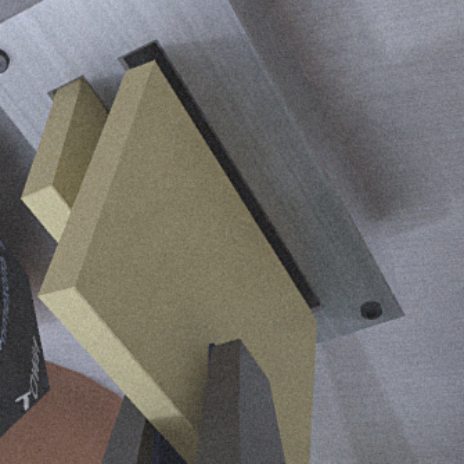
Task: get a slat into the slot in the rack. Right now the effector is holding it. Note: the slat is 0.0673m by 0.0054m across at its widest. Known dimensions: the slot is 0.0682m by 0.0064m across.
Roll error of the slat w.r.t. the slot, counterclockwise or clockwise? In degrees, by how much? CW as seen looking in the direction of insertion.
Clockwise, 1°
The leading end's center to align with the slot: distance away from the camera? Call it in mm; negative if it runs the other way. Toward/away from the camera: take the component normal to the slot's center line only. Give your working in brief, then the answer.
Leading end at (232, 208), slot at (232, 196)
Gap along the axis ≈ 3.3 mm
Pushed straight in, it lands at (232, 197)
Its miss has a component of 0.7 px farther from the camera
Scale that way ≈ 4.23 px/mm
Offset = 0.7 / 4.23 = 0.2 mm
=> -0.2
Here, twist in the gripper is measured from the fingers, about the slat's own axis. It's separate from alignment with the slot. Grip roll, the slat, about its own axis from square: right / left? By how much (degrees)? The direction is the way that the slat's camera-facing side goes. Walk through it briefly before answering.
Across its leading end, its midline runs from (219, 212) to (245, 205)
Square in the fingers, that would run from (219, 212) to (245, 205)
So it's rolled about 0°
=> 0°
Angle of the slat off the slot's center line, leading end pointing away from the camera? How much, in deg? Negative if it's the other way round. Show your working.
If it were straight, the slat would be seen about 39° from end-on
It's seen about 44° from end-on
Its back end leans 44 - 39 = 5° farther from the camera, so its leading end points closer to the camera
=> -5
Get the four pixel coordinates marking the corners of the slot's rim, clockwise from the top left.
(122, 59), (155, 43), (321, 307), (292, 317)
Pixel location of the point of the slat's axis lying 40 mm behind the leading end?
(199, 397)
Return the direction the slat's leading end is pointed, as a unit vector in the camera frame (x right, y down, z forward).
[0.18, -0.65, 0.74]
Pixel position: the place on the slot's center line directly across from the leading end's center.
(232, 208)
